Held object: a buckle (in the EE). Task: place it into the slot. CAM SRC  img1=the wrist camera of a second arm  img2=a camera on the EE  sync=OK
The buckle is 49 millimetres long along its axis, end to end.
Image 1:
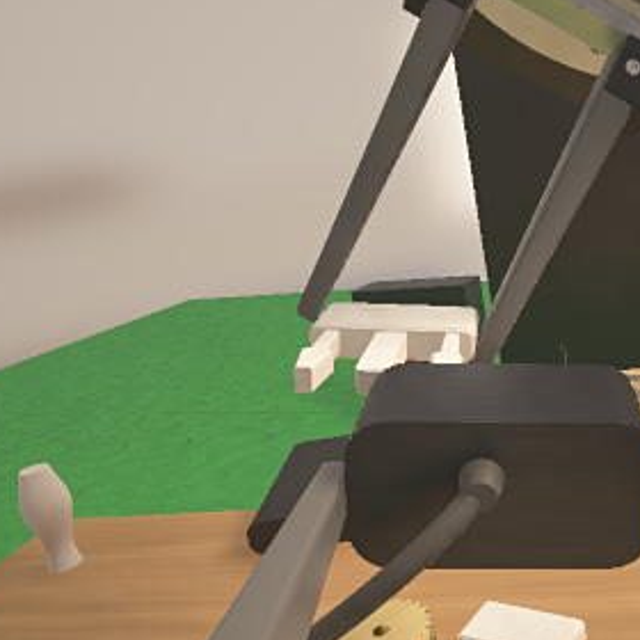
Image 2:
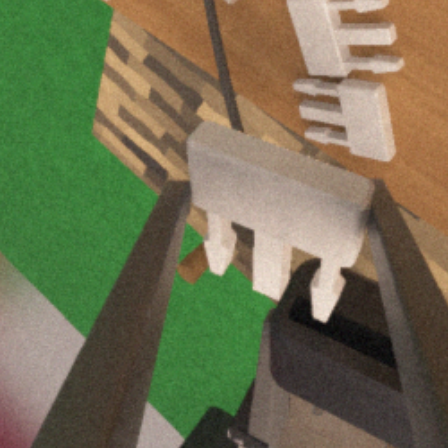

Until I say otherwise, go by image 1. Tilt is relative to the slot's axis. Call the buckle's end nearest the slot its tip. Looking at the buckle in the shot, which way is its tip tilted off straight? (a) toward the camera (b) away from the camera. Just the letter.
a
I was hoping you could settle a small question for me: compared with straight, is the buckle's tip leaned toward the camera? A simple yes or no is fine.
Yes
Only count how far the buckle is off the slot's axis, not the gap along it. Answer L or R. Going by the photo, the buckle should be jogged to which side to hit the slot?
R
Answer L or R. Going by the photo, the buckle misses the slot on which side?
L
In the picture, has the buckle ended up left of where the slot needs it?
Yes
